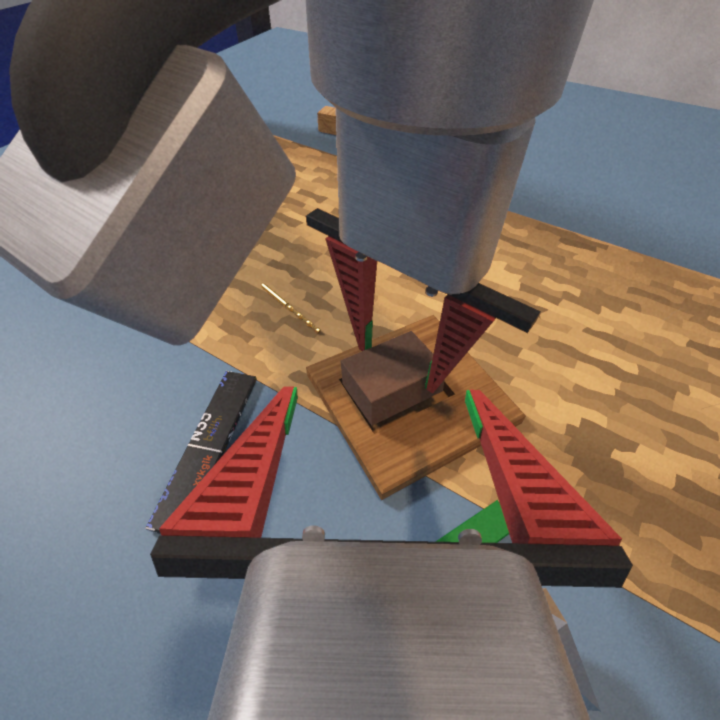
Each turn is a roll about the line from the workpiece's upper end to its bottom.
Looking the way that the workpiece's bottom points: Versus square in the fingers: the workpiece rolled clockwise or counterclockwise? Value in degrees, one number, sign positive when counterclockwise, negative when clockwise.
-23
